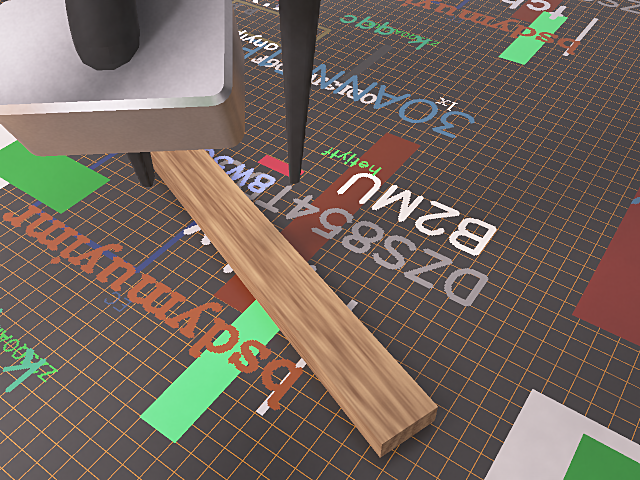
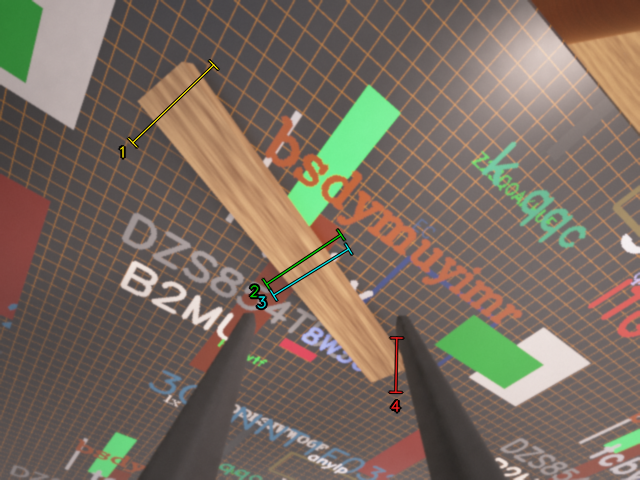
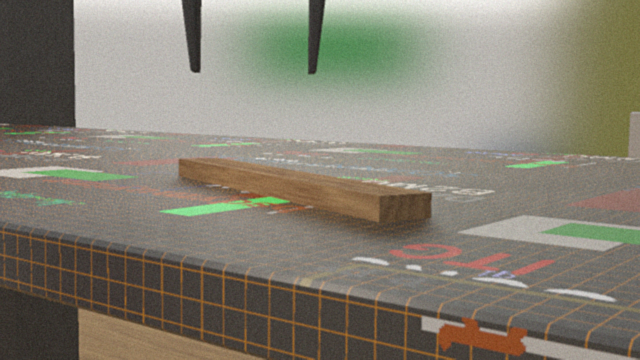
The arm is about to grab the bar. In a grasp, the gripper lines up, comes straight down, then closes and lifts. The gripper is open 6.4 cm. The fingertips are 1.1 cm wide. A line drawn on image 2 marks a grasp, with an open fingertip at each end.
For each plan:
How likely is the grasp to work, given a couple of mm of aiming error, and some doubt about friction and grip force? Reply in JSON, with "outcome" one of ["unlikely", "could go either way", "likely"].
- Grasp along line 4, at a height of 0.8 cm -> {"outcome": "unlikely"}
